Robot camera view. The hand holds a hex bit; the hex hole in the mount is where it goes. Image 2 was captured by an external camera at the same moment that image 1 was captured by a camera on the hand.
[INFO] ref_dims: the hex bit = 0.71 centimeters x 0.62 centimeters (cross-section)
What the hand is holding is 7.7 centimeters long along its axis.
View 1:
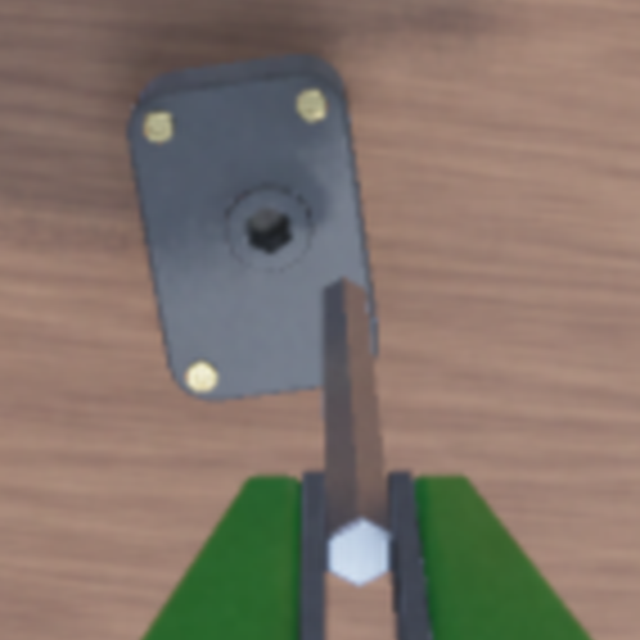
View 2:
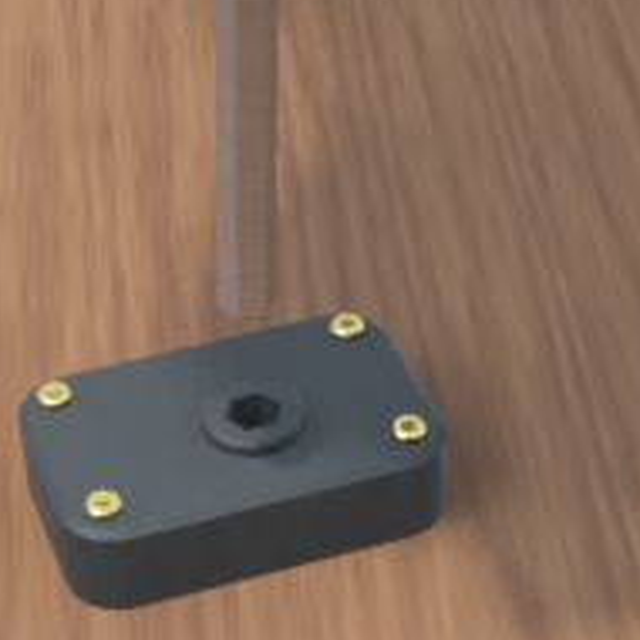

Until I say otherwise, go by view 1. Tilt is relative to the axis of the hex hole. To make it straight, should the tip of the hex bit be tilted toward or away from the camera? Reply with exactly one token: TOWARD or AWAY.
TOWARD
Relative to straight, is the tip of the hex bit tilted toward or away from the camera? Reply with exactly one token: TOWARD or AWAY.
AWAY
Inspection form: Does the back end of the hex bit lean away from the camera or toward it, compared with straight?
The back end leans 3° toward the camera.
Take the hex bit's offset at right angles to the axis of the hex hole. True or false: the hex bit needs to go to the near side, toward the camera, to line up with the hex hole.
True
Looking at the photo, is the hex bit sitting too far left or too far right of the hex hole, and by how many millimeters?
Too far right, 11 mm
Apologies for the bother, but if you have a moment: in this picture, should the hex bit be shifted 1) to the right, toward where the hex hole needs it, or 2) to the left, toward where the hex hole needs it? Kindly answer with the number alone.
2
